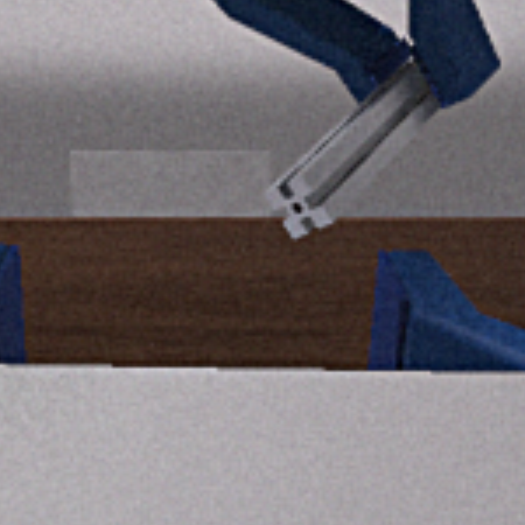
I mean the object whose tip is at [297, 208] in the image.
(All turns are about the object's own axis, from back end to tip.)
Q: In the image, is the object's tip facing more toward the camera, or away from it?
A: Toward
